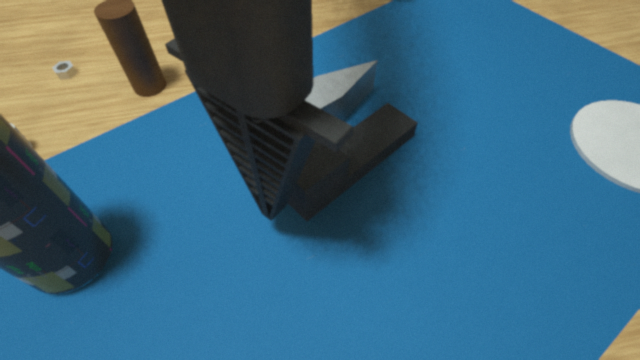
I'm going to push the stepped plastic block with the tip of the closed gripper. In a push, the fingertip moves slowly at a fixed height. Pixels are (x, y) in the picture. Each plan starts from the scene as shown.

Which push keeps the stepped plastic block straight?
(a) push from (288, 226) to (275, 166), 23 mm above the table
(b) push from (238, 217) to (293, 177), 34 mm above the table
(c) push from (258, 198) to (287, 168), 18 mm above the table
(b)
